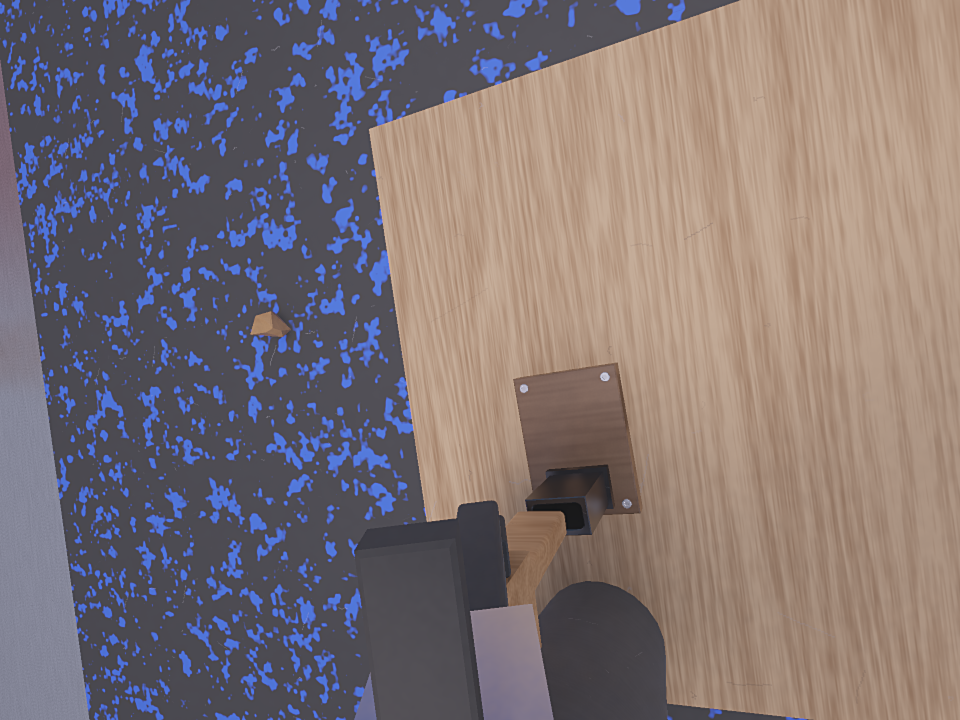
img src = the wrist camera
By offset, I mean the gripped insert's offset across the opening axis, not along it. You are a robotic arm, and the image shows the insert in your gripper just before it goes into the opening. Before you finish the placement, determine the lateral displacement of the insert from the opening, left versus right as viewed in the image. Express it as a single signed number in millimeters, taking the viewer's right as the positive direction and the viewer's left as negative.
-6 mm
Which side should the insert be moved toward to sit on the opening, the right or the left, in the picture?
right
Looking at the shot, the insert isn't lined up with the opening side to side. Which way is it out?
Left
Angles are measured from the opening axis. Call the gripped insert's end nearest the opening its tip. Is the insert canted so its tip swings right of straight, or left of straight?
Left
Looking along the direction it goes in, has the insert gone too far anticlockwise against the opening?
No
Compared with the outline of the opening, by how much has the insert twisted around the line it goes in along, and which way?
Clockwise, 3°.
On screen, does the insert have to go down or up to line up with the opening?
Up
